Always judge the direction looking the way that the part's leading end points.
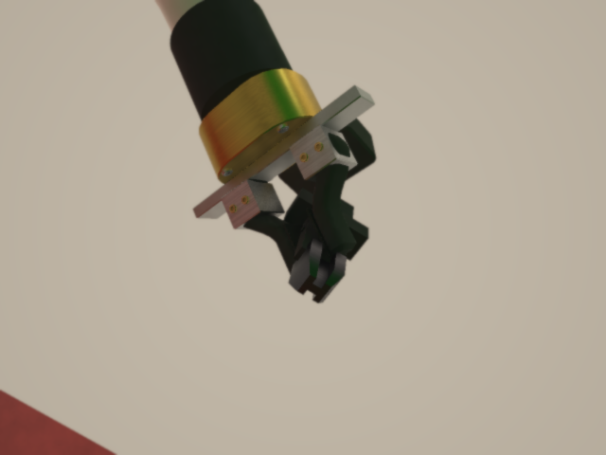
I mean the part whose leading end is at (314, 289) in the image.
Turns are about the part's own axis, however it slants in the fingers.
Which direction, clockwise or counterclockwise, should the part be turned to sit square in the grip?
counterclockwise
